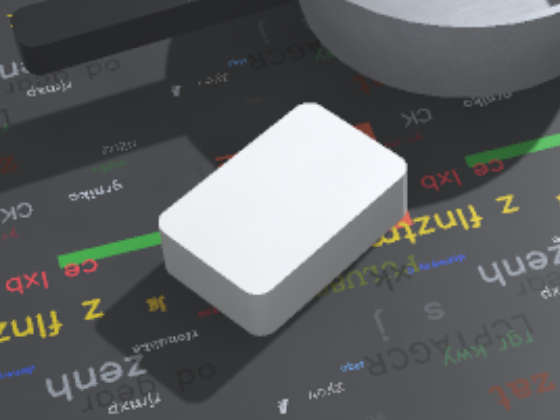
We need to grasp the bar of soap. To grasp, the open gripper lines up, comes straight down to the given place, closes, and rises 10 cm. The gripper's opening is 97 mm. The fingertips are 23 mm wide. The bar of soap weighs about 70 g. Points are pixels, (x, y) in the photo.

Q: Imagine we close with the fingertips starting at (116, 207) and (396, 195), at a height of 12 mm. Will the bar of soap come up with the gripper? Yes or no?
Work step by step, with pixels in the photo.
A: Way in: a finger hits the bar of soap at (396, 154).
Answer: No
